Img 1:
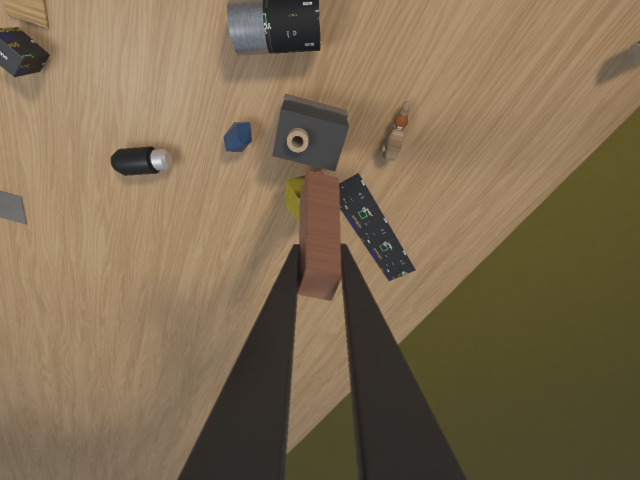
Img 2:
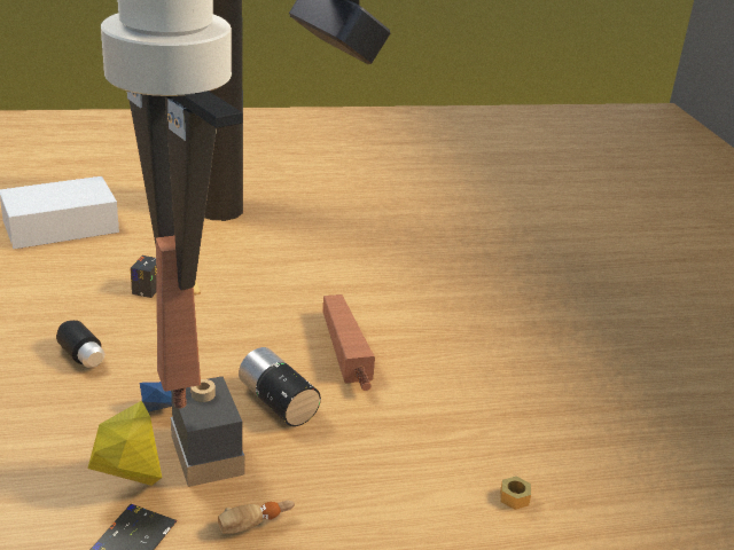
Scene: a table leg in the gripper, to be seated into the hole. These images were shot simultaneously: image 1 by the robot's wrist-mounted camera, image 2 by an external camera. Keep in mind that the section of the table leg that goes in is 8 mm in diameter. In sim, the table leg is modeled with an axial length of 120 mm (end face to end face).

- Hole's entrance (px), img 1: (297, 141)
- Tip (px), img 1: (318, 175)
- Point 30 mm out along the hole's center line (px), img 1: (295, 157)
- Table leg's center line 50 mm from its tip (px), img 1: (319, 208)
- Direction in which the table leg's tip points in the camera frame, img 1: [0.02, -0.59, 0.81]
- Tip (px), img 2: (180, 404)
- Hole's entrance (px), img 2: (203, 386)
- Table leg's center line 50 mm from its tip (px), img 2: (177, 341)
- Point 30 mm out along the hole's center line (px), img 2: (201, 349)
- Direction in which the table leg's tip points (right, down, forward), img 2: [-0.07, 0.86, 0.51]
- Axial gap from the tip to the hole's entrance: 5.2 mm
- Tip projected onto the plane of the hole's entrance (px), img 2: (180, 411)
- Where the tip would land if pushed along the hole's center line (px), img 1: (318, 173)
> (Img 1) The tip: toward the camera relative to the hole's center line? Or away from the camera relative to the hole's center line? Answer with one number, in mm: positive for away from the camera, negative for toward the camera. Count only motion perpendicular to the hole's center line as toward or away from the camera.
23.4
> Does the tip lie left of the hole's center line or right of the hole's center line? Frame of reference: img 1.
Right
